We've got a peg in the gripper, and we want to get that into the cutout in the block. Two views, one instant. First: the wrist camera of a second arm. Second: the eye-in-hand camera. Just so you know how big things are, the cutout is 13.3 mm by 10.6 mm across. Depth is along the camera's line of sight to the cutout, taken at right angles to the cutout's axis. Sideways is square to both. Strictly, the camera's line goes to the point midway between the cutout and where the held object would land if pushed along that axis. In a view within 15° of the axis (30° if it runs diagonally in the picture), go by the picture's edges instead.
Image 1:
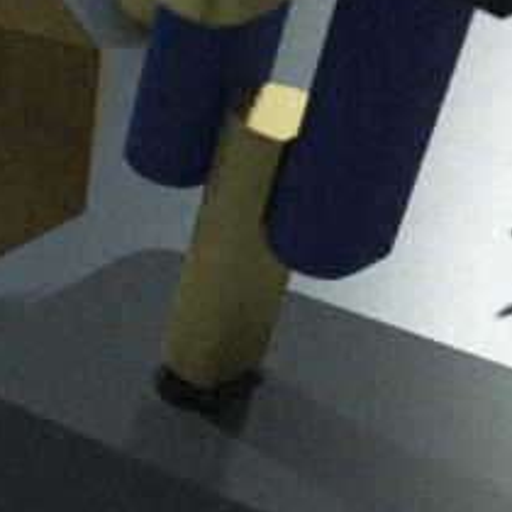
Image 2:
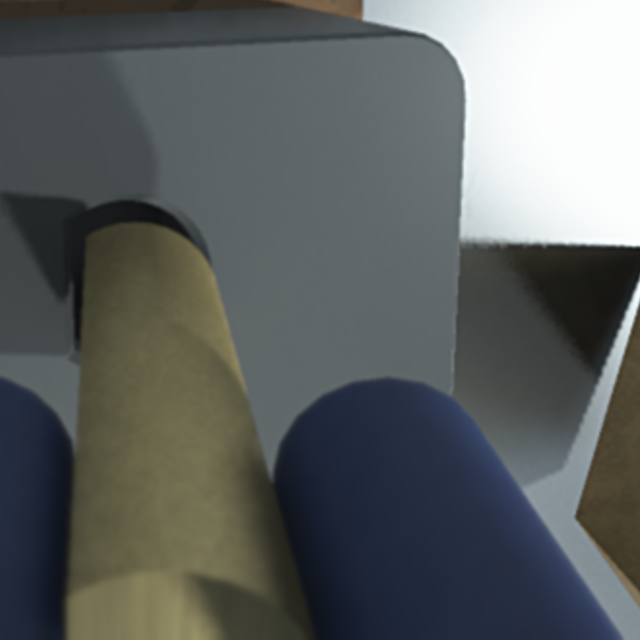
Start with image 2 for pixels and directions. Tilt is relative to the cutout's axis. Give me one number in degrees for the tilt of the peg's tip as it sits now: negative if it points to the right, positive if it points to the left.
-12°

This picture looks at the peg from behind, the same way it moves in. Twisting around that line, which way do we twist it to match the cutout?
Counterclockwise.

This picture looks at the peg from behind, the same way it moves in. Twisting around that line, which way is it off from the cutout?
Clockwise.

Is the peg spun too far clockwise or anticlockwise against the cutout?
clockwise
